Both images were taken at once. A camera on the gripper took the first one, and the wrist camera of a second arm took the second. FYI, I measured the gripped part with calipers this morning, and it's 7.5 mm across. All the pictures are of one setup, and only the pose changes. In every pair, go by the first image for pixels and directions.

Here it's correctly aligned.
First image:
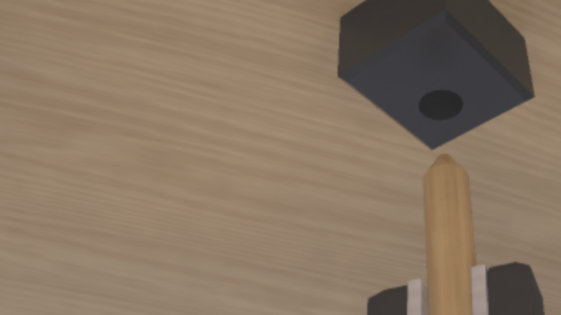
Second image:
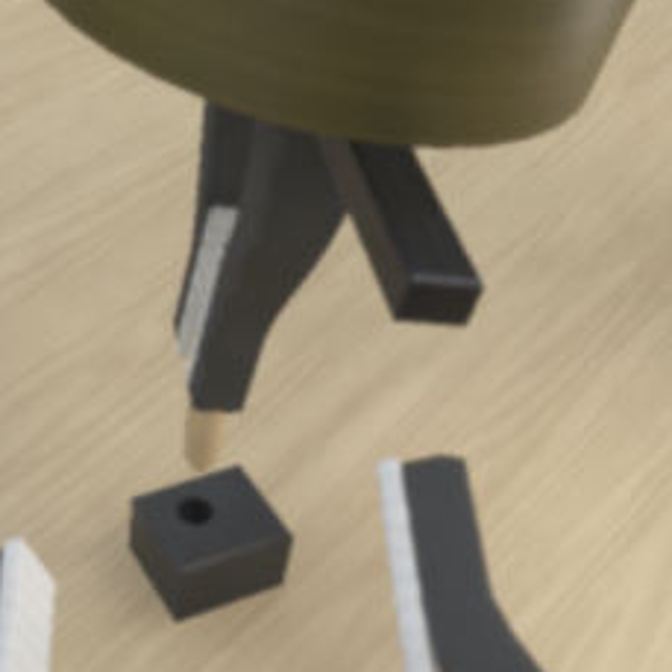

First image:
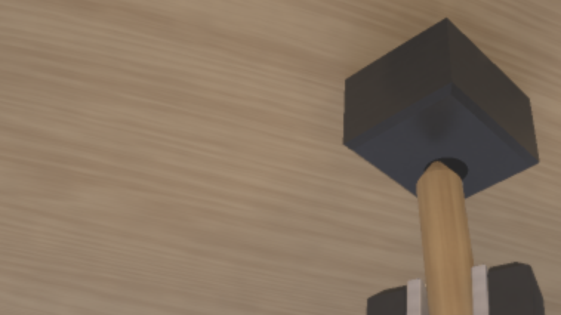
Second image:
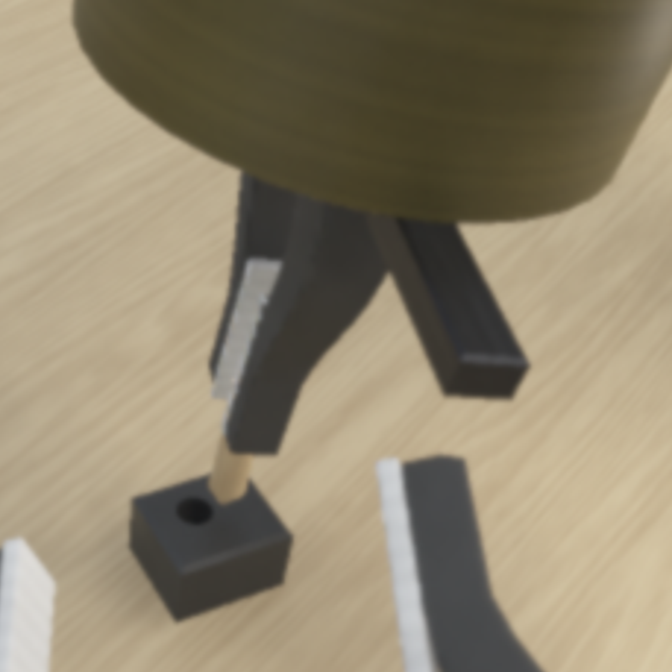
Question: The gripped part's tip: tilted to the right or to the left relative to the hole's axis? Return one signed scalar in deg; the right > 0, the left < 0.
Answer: -3
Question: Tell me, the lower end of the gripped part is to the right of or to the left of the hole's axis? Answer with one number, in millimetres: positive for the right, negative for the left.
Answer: -1.5
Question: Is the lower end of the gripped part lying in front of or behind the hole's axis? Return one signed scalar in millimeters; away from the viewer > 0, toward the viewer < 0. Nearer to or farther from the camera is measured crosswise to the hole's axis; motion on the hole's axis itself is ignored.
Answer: -5.4
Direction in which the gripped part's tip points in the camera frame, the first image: [-0.08, -0.83, 0.55]
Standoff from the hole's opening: 3.0 mm

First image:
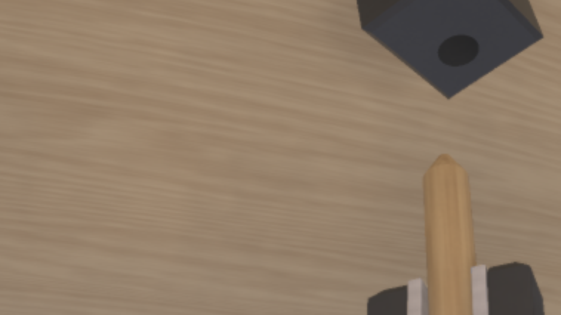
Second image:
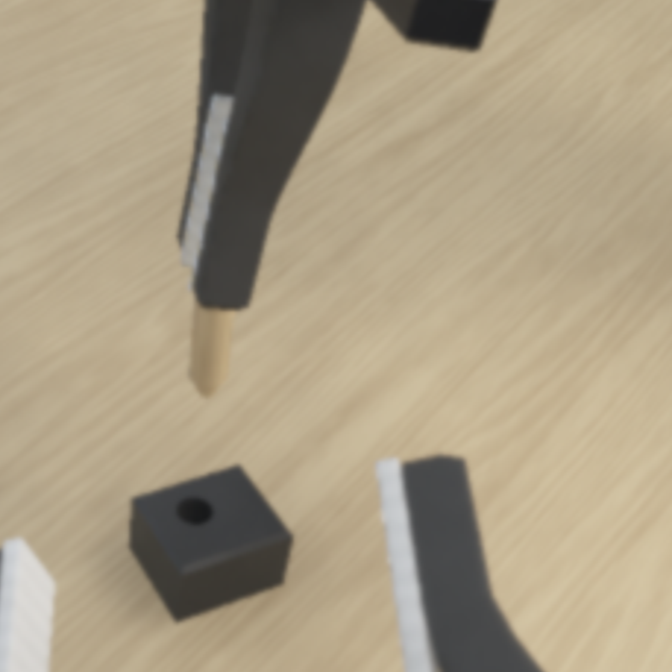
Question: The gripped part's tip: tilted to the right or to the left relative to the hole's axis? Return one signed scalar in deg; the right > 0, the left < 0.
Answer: 7
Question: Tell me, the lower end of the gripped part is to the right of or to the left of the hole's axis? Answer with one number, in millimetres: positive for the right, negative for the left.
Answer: -7.1
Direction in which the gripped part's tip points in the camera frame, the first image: [-0.04, -0.87, 0.49]
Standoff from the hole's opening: 25.0 mm

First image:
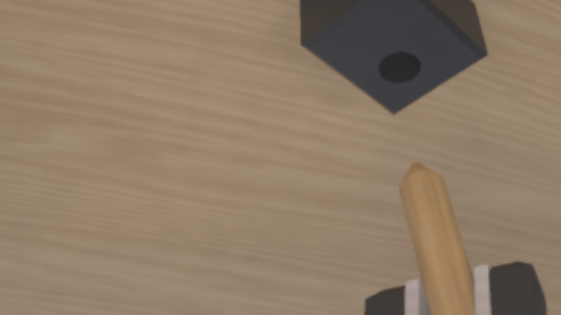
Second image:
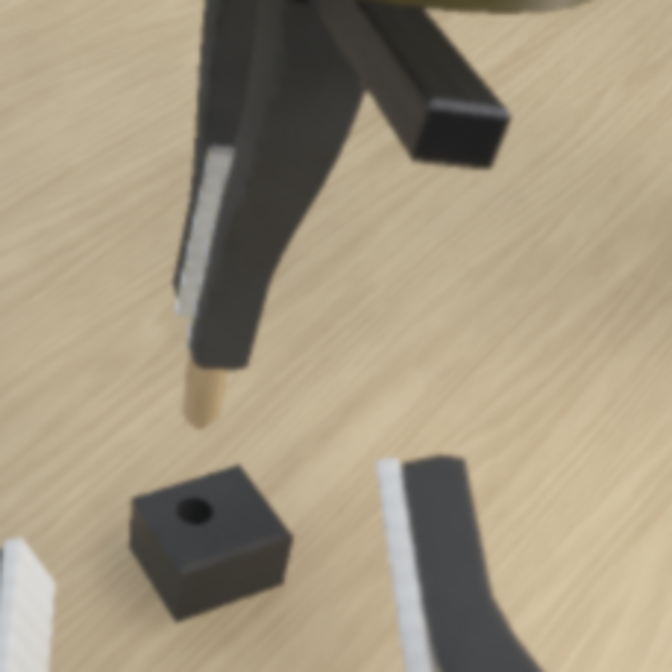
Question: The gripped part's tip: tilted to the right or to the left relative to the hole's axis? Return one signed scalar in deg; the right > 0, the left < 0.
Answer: -5
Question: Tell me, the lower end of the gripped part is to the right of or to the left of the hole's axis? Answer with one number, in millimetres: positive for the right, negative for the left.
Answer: 0.4
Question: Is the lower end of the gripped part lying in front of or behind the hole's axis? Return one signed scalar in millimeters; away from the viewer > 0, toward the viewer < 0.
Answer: 1.2
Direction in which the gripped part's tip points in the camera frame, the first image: [-0.21, -0.82, 0.53]
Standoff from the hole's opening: 23.6 mm

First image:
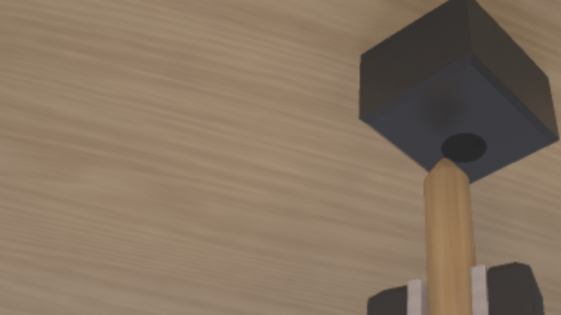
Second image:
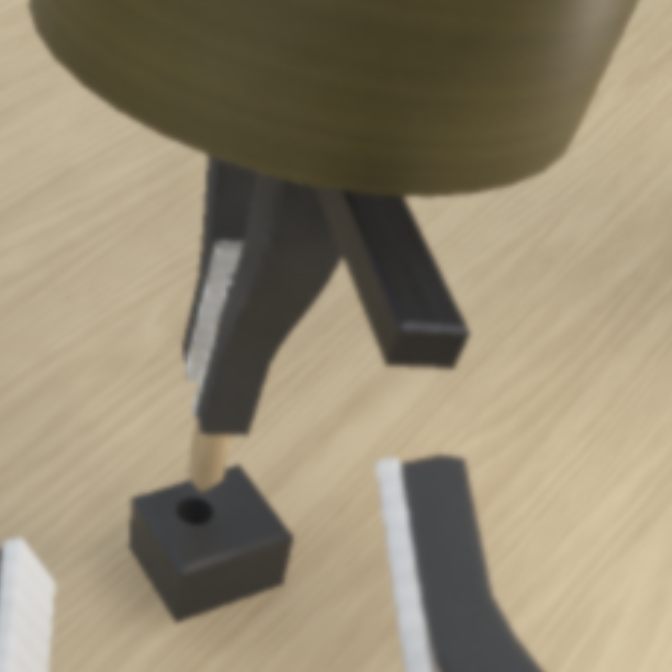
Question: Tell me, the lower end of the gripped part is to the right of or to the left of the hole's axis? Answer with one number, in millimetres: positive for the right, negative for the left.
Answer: -3.3
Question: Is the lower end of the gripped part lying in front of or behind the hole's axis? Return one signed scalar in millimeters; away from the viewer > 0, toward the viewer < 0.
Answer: -0.9
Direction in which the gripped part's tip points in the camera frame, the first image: [-0.04, -0.85, 0.53]
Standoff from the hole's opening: 3.7 mm

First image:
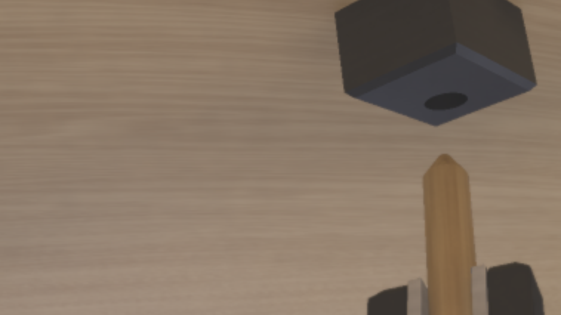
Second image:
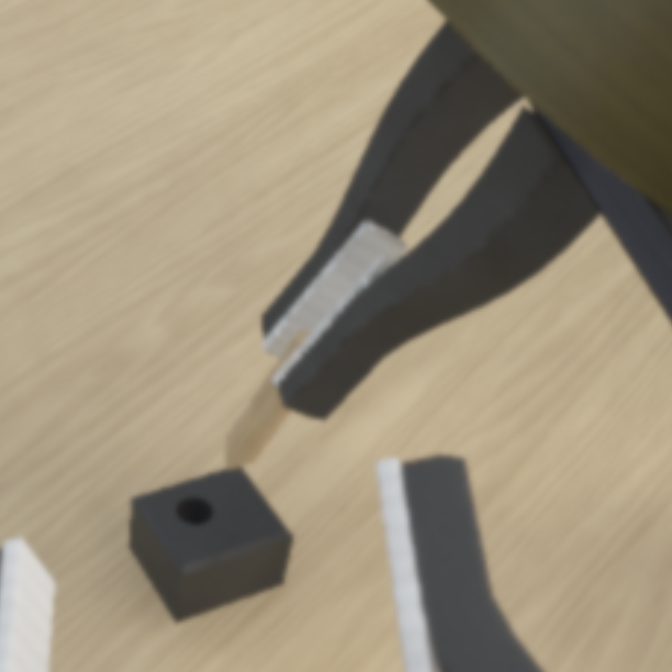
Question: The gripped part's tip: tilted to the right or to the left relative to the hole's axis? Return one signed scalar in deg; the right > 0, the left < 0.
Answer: 4
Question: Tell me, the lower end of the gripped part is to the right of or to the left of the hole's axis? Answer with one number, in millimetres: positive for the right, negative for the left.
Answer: -1.8
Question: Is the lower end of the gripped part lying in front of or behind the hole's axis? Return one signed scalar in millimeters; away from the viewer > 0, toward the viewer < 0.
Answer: -5.8
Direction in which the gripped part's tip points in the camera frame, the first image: [-0.04, -0.87, 0.49]
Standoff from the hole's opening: 12.2 mm
